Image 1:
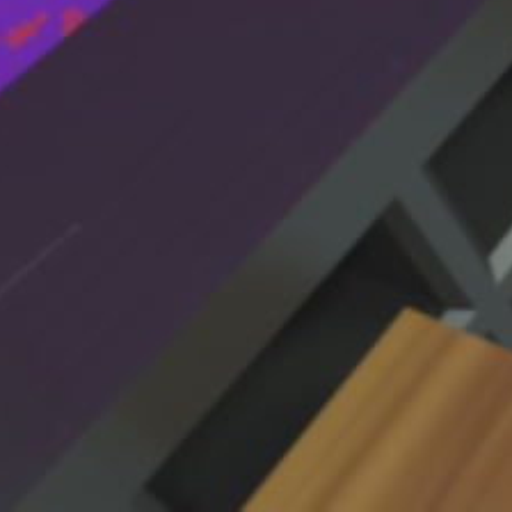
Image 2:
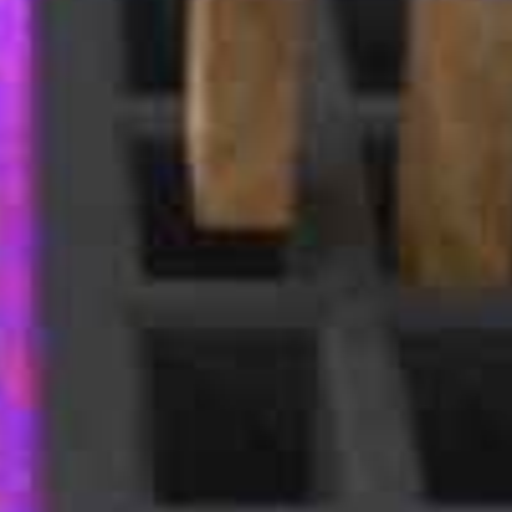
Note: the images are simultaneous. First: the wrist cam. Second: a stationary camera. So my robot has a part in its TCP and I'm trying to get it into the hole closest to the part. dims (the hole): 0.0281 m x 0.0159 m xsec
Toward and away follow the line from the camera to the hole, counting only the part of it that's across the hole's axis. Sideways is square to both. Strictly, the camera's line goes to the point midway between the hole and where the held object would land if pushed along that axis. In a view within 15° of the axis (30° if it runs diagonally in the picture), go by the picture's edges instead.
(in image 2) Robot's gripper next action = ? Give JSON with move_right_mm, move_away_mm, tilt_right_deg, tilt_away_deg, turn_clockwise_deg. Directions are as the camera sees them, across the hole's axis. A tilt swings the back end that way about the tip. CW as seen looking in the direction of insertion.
{"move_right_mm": -1.5, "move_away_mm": 1.2, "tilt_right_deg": 0, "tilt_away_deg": 0, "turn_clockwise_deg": 0}
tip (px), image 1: (348, 427)
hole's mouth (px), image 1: (325, 394)
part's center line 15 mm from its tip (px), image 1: (471, 487)
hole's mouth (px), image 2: (220, 194)
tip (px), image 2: (237, 170)
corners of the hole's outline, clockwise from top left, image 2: (131, 121), (292, 122), (315, 272), (141, 272)
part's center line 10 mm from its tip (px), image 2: (241, 77)
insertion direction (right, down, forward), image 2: [-0.03, 0.88, 0.47]
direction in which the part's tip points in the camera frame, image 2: [-0.03, 0.88, 0.47]
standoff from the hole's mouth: 3.3 mm
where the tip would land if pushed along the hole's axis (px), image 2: (236, 201)
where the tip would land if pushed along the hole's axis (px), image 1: (322, 415)
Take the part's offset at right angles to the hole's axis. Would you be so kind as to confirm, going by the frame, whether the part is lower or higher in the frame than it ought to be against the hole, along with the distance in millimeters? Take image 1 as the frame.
Lower, 1.6 mm
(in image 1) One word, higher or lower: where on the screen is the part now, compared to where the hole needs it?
lower
